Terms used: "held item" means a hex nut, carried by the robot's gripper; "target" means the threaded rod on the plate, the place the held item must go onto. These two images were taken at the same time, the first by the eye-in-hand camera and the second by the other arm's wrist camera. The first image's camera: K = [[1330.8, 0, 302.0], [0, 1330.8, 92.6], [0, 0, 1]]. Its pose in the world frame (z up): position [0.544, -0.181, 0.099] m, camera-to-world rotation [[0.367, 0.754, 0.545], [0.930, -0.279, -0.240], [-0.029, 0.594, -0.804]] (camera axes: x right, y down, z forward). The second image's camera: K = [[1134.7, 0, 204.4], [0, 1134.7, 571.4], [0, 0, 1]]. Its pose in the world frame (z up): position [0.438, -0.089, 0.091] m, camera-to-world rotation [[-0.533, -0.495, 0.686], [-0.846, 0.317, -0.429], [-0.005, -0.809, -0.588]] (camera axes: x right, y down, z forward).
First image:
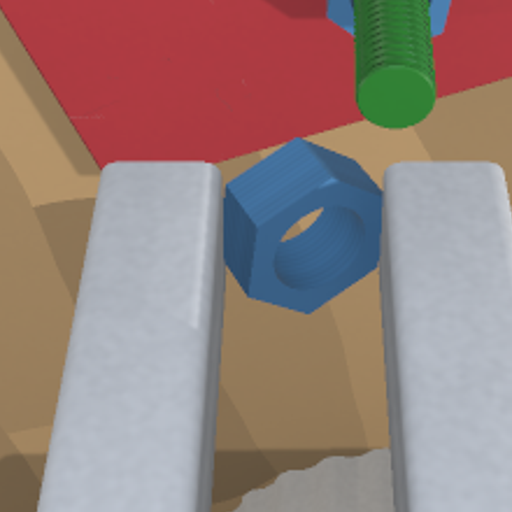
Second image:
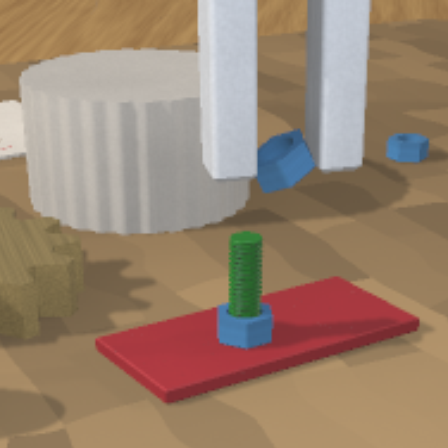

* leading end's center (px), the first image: (285, 203)
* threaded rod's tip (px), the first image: (395, 98)
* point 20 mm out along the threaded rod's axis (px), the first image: (405, 298)
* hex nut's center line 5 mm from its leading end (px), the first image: (319, 247)
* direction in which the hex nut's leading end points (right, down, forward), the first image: [-0.45, -0.51, 0.73]
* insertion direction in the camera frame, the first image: [0.03, -0.59, 0.80]
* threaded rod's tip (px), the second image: (246, 236)
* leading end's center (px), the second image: (288, 174)
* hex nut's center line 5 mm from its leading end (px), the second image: (276, 149)
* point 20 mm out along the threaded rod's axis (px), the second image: (248, 116)
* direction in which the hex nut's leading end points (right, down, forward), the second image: [0.47, 0.64, 0.61]
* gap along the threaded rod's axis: 10 mm
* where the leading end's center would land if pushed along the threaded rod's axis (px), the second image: (286, 230)
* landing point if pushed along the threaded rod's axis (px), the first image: (290, 114)
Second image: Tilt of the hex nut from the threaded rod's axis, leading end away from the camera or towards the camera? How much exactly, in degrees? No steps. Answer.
away, 9 degrees
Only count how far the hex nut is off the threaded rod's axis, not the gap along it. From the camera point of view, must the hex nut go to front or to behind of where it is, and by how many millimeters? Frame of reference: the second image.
To front, 3 mm
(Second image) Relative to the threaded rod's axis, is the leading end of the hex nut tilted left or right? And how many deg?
right, 27 degrees
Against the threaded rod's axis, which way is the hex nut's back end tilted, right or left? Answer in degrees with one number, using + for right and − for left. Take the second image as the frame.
-27
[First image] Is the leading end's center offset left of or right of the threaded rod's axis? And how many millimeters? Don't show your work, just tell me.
left, 8 mm
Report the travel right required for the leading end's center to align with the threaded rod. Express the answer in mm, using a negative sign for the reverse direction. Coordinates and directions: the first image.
8
